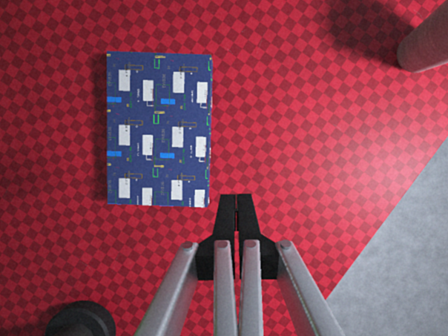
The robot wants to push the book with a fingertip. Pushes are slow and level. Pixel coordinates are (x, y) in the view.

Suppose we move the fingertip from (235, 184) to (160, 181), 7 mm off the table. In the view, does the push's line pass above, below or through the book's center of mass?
Below it

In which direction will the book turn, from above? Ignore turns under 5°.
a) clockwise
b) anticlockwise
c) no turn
a
